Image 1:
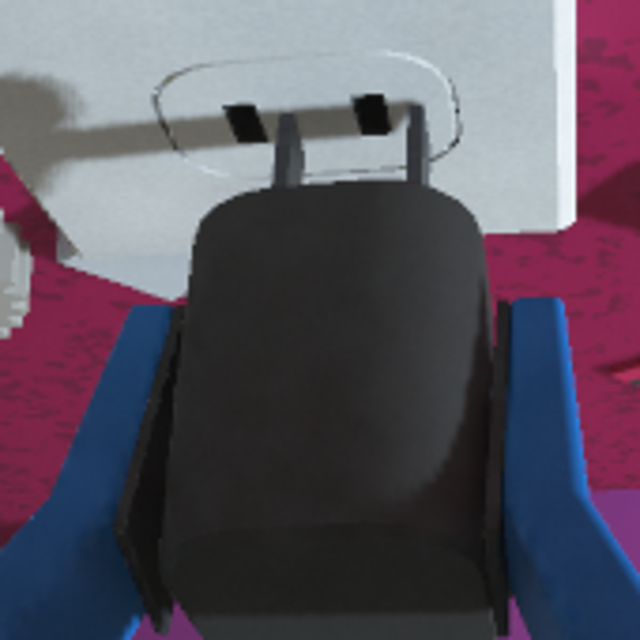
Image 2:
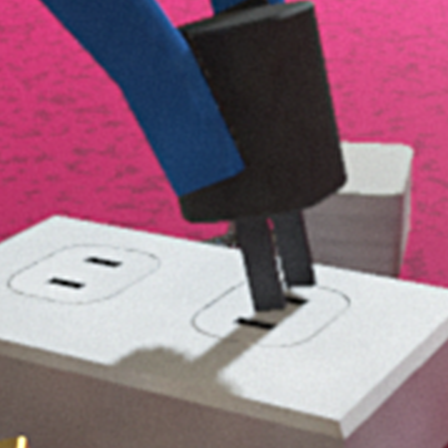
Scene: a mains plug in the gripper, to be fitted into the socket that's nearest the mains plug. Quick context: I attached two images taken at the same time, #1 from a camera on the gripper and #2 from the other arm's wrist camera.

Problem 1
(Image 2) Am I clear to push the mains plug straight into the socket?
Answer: No. Tilt the mains plug's back end 11.8° right and 6.5° closer to the camera, pivoting on its leading end. Shift the mains plug 2.7 mm left and 3.8 mm closer to the camera. Then slide it straight in.

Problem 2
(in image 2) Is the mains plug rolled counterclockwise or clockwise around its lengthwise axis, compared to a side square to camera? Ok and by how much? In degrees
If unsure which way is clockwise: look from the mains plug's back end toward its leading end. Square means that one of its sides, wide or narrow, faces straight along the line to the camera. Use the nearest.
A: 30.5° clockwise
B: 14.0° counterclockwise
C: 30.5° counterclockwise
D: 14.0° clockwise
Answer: A
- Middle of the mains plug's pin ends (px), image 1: (355, 127)
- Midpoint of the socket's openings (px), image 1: (308, 119)
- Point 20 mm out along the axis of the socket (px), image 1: (303, 307)
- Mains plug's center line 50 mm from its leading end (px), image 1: (337, 599)
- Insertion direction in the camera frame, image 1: [-0.06, -0.95, 0.32]
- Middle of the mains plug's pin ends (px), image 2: (286, 298)
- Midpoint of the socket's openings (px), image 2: (271, 311)
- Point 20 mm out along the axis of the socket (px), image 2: (271, 206)
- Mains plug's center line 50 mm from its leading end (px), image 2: (228, 26)
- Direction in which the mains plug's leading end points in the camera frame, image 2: [0.22, 0.92, 0.31]
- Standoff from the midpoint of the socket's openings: 0.8 mm
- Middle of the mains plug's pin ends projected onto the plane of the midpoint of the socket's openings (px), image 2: (286, 303)
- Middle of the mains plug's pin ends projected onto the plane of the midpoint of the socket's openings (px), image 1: (355, 119)
